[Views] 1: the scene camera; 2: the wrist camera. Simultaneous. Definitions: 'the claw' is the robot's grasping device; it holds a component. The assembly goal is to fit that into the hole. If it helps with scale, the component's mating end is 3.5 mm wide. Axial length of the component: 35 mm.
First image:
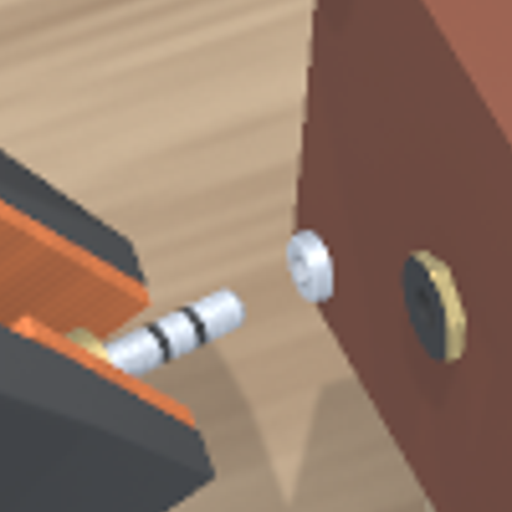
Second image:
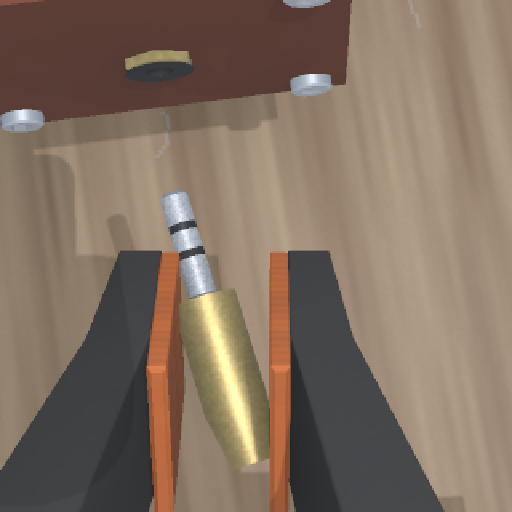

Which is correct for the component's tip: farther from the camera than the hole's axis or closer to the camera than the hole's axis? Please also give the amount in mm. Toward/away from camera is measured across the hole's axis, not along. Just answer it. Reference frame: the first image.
8 mm closer
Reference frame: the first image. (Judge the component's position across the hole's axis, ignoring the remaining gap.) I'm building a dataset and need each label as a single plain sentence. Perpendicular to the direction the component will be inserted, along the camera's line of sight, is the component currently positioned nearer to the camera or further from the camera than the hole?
It is positioned nearer to the camera.
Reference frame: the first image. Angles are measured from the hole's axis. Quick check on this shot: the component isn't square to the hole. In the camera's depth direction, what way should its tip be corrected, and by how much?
Toward the camera, 6°
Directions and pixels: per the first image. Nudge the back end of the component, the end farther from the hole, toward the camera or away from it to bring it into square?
Away from it
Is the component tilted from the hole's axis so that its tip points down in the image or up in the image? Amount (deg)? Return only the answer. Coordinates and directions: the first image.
8 deg up
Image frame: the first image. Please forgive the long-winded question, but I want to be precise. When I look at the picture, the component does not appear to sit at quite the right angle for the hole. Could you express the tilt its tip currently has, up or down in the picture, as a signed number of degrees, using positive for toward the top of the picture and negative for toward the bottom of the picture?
+8°
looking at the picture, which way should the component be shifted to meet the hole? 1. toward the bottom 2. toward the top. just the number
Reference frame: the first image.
1
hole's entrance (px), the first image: x=425, y=309
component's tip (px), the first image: x=236, y=305
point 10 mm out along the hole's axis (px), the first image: x=319, y=341
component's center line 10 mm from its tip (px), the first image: x=137, y=353
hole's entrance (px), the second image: x=159, y=71
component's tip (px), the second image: x=172, y=193
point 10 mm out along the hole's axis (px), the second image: x=168, y=143
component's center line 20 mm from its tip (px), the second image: x=218, y=345
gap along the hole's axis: 19 mm
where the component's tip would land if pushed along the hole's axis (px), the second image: x=156, y=51
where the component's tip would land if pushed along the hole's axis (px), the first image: x=437, y=244
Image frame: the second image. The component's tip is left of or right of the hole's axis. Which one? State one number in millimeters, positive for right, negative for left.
0
